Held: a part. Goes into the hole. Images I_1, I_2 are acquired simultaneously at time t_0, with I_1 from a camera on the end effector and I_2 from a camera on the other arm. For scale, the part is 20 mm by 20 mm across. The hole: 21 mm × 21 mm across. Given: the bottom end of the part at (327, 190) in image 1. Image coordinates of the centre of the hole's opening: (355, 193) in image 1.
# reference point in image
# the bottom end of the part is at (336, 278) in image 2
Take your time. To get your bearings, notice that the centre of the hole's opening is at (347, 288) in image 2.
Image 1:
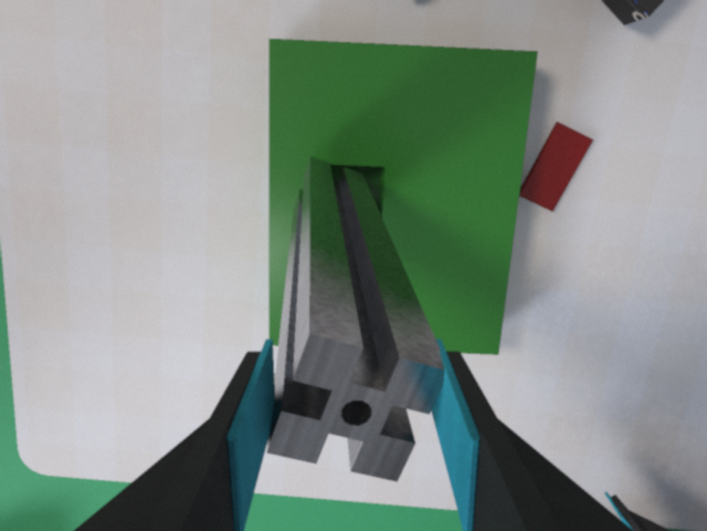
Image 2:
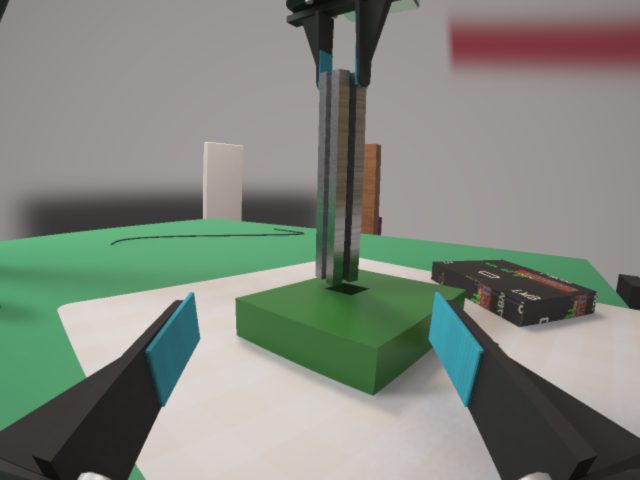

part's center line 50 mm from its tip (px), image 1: (333, 233)
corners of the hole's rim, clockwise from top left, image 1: (328, 164), (385, 166), (381, 222), (327, 220)
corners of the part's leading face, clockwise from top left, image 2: (315, 276), (339, 270), (357, 280), (332, 286)
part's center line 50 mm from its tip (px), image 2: (339, 202)
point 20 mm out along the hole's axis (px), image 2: (348, 258)
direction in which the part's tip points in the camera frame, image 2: [-0.02, 0.96, 0.28]
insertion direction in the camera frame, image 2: [-0.03, 0.99, 0.16]
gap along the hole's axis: 4.8 mm
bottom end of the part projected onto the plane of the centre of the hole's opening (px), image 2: (336, 285)
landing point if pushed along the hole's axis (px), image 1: (328, 189)

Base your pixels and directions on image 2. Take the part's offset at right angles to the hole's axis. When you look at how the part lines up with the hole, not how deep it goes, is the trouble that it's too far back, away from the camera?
Yes

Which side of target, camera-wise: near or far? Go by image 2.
Far.

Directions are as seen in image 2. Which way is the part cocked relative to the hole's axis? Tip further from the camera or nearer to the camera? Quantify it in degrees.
further, 7°

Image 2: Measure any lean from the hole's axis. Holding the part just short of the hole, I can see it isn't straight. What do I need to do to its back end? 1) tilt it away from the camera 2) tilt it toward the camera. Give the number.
1

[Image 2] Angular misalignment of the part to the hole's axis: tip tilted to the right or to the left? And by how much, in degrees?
0°

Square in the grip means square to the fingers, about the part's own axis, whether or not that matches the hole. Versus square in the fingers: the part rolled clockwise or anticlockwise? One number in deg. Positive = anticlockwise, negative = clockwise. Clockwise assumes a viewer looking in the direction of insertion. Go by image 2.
-19

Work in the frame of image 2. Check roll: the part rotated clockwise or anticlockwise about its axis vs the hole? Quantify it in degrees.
clockwise, 17°

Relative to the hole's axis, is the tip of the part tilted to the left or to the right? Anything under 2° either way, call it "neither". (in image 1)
left

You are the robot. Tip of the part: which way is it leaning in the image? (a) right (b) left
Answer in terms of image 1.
b
